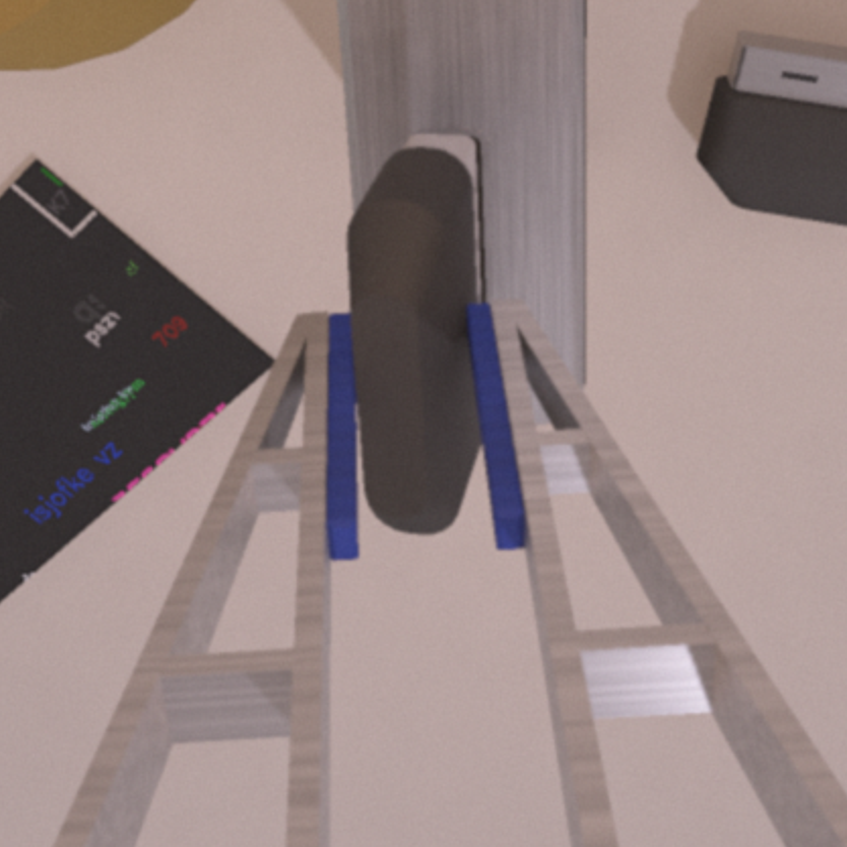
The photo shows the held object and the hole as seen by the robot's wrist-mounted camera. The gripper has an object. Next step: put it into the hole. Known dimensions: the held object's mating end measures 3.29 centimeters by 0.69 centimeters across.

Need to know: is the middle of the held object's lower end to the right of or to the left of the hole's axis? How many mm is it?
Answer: Left, 0.5 mm
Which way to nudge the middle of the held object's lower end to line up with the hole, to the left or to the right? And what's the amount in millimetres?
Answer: Right, 0.5 mm
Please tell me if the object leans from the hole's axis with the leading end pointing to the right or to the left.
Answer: Right
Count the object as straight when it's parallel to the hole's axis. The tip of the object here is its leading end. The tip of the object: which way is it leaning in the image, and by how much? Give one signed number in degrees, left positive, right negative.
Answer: -8°
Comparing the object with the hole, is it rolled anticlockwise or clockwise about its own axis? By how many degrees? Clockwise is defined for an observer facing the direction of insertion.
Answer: 0°
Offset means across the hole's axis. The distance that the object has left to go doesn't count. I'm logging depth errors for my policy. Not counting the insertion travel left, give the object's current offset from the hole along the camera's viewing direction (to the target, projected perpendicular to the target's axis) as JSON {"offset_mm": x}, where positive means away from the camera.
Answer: {"offset_mm": -4.5}
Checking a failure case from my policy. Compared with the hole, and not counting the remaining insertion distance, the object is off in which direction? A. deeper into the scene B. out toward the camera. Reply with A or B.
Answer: B
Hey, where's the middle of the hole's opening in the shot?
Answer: [453, 270]
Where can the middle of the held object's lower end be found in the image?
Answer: [447, 278]
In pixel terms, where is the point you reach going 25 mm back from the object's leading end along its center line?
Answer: [392, 404]
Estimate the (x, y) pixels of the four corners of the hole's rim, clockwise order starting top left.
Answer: [413, 136], [481, 135], [489, 394], [427, 394]
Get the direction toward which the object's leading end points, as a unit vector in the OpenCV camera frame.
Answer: [0.26, -0.43, 0.86]
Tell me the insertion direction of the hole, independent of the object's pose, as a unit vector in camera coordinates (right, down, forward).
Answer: [0.11, -0.46, 0.88]
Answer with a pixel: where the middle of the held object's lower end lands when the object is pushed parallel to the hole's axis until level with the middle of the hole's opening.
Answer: [453, 235]
